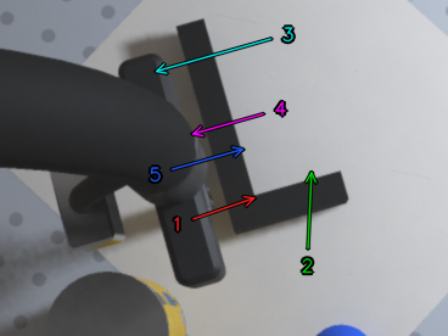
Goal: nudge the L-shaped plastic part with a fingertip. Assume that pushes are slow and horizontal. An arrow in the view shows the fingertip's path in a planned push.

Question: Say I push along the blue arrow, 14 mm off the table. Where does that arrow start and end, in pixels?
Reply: From (171, 169) to (242, 149)

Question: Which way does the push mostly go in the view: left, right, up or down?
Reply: right

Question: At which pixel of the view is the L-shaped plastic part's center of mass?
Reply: (243, 148)

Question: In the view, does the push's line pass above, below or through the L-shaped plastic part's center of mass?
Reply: Through it

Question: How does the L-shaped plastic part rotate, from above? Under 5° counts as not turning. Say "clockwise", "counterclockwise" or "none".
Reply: none
